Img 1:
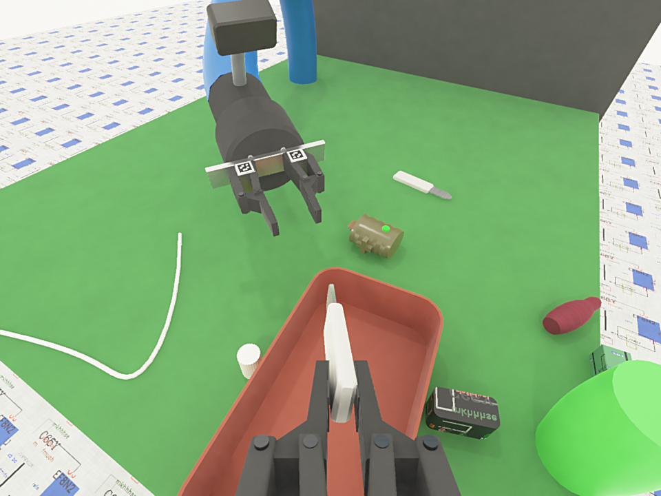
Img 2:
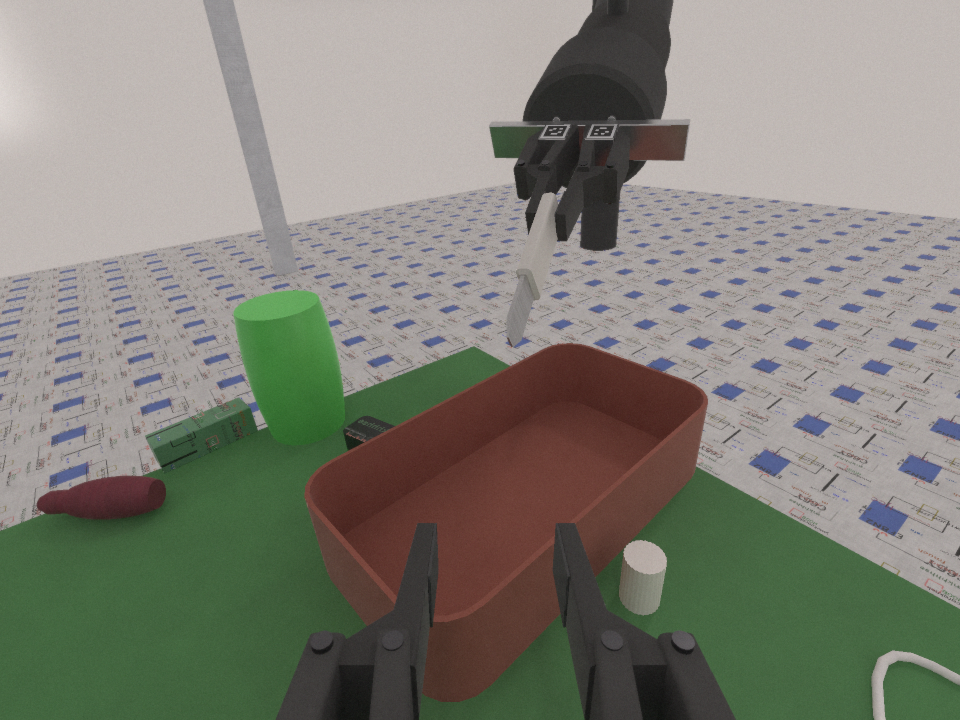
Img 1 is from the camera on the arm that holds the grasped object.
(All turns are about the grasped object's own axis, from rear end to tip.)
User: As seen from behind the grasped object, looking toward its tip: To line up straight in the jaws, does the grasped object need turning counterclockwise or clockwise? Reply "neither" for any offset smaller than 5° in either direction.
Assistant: counterclockwise

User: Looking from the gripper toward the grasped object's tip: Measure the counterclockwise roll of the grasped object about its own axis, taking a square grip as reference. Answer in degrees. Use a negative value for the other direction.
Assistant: -9

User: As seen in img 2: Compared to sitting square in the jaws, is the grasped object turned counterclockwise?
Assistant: yes

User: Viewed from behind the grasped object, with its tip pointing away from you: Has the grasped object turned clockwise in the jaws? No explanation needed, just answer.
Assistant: yes
